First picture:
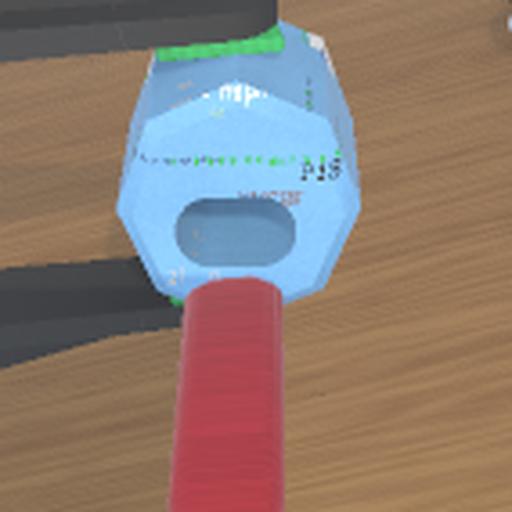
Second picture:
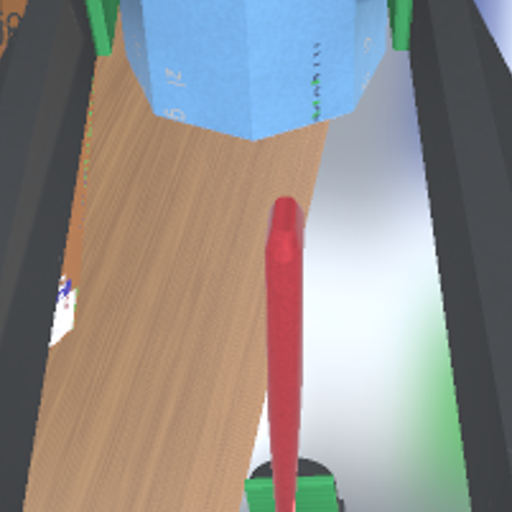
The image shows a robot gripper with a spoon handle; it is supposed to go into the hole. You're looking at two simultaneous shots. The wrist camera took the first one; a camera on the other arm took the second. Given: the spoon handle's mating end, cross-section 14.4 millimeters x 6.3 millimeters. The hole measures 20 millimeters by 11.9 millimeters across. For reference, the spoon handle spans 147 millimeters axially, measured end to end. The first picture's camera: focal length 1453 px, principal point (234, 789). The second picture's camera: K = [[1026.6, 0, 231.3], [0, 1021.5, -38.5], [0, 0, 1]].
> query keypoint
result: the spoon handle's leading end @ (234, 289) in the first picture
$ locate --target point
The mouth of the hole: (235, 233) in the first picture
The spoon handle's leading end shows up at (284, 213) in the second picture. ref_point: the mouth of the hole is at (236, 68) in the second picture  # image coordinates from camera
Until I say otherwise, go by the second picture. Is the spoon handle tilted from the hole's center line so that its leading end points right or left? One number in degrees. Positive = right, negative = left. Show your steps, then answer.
Leading end at (284, 213)
50 mm back along its center line: (285, 395)
If it were straight, that would be at (290, 395)
The difference has a component of 4.9 px left
At about 5.06 px/mm, that's 4.9 / 5.06 = 1.0 mm
Its rear end leans asin(1.0 / 50) = 1° that way, so its leading end points right
=> 1
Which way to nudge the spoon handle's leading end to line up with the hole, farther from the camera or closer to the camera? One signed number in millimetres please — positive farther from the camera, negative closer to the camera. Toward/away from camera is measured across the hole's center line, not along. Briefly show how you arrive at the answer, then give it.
The second picture: leading end at (284, 213), hole at (236, 68)
The first picture: leading end at (234, 289), hole at (235, 233)
Let g be the gap along the axis, d the offset away from the second picture's camera, and s the offset to the right in the second picture
s ≈ 6.8 mm
In the second picture it looks 25.4 mm out along the axis: 0.79 g - 0.61 d + 0.02 s = 25.4
In the first picture it looks 0.1 mm across the axis (right is positive): 1.0 d - 0.01 s = 0.1
Solving: g = 32.1 mm, d = 0.2 mm
=> -0.2
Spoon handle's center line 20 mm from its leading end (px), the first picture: (231, 363)
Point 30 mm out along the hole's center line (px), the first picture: (232, 325)
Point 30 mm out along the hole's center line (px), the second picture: (244, 207)
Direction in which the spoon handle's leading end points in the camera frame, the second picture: [-0.03, -0.85, -0.52]
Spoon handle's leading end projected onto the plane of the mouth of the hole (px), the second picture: (280, 66)
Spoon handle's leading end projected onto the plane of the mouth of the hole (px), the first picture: (237, 192)
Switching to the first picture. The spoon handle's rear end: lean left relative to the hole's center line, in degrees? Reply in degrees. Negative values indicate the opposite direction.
0
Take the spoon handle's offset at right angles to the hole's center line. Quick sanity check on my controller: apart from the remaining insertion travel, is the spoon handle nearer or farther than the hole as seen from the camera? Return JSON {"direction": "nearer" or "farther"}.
{"direction": "nearer"}
